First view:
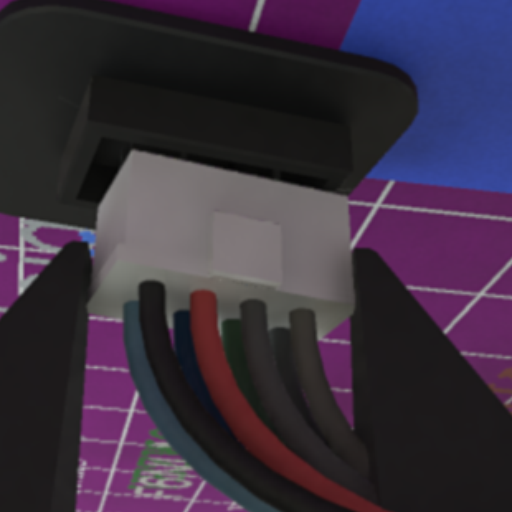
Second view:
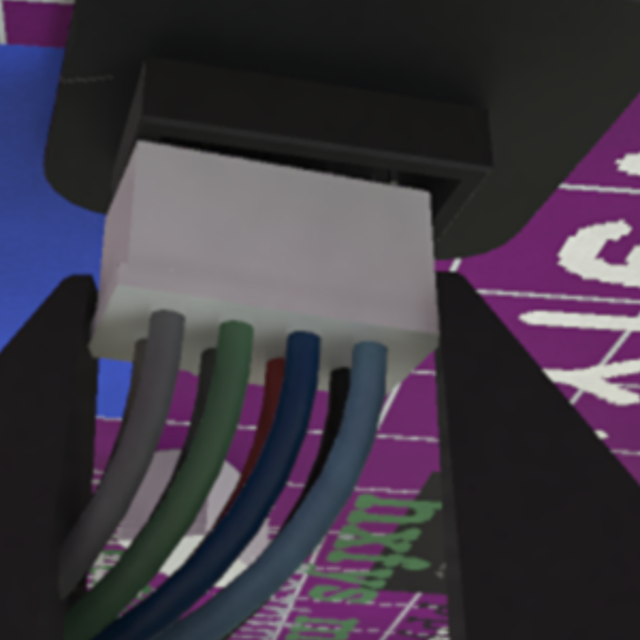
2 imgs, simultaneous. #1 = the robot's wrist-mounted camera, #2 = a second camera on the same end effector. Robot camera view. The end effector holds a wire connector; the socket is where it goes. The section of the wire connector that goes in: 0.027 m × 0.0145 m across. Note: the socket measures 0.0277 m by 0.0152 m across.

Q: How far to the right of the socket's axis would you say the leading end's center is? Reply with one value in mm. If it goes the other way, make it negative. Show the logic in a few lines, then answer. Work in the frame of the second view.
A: Leading end at x=262, y=203, socket at x=291, y=199
Gap along the axis ≈ 0.9 mm
Pushed straight in, it lands at x=262, y=195
Its miss has a component of 29.1 px left
Scale that way ≈ 10.69 px/mm
Offset = 29.1 / 10.69 = 2.7 mm
So: -2.7
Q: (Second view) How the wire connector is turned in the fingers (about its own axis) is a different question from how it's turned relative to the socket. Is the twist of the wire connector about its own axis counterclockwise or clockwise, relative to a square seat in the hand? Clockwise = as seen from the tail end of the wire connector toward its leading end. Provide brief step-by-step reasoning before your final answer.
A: Across its leading end, its midline runs from x=121, y=179 to x=398, y=226
Square in the fingers, that would run from x=119, y=205 to x=409, y=201
So it's rolled about 21° clockwise
So: Clockwise
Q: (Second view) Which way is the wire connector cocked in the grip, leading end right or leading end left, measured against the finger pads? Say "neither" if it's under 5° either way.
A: neither
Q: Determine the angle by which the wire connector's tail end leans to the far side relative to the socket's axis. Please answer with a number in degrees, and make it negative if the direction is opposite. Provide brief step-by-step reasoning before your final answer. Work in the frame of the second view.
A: If it were straight, the wire connector would be seen about 60° from end-on
It's seen about 60° from end-on
Its tail end leans 60 - 60 = 0°
So: 0
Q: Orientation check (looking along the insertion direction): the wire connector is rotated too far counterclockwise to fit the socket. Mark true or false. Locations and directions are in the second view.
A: False
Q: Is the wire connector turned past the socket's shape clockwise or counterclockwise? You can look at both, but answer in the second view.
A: clockwise
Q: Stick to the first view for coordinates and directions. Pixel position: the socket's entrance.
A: x=198, y=189
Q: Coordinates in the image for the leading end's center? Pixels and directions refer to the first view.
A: x=220, y=200
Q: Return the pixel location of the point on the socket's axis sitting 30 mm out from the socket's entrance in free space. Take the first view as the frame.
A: x=190, y=436
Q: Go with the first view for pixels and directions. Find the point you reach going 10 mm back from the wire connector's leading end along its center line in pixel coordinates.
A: x=219, y=274
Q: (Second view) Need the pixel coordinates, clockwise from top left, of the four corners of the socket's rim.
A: x=161, y=135, x=462, y=180, x=406, y=256, x=133, y=218
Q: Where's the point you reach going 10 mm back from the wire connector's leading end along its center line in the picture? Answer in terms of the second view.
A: x=261, y=300
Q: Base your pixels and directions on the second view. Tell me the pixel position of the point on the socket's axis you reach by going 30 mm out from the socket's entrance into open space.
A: x=291, y=520
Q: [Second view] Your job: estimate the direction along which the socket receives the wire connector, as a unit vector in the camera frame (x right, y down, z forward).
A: [0.05, -0.82, 0.56]
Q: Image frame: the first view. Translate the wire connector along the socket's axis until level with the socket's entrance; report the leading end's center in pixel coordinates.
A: x=220, y=194
